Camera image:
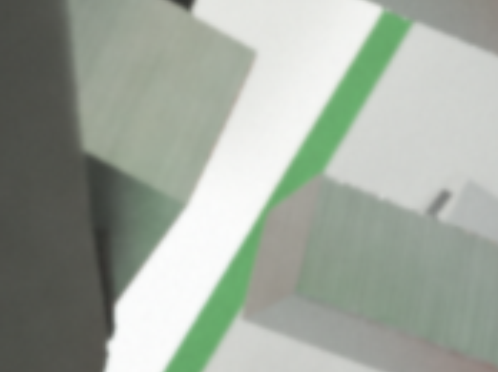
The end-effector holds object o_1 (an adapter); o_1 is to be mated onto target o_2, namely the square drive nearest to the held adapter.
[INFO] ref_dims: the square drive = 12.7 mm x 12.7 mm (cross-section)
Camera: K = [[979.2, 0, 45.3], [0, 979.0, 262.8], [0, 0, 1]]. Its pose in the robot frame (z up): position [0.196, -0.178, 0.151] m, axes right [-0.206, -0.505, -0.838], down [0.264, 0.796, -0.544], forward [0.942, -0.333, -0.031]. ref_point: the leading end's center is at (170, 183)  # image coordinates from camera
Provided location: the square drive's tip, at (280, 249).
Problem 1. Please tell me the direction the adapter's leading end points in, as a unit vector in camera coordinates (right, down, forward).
[0.88, 0.47, 0.07]

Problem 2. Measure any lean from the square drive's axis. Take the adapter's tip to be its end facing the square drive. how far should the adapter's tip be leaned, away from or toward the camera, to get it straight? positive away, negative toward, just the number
+3°

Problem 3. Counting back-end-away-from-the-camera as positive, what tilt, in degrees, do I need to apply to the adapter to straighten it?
-3 degrees

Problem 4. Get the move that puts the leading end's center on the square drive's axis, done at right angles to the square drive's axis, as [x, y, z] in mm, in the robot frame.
[3.6, 0.6, -0.1]

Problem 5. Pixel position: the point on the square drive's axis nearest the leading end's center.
(156, 201)

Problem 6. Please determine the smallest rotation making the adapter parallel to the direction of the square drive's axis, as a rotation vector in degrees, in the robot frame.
[-8, 1, 0]

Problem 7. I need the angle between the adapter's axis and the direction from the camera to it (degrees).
82

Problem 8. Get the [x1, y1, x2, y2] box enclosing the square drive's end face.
[239, 169, 324, 322]

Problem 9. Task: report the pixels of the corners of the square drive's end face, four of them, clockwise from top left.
(267, 212), (324, 169), (295, 293), (239, 322)

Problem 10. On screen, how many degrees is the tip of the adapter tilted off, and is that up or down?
7°, down

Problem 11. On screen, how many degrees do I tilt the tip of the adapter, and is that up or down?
7°, up

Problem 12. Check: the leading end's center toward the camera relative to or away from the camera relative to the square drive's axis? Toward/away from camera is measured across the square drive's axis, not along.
toward

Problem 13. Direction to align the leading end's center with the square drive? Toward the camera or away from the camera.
away

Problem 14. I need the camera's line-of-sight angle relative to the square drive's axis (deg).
72

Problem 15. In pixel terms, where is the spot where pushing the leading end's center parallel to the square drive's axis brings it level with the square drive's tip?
(298, 232)

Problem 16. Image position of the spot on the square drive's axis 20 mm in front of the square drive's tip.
(90, 176)

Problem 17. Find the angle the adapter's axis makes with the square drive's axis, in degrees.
8
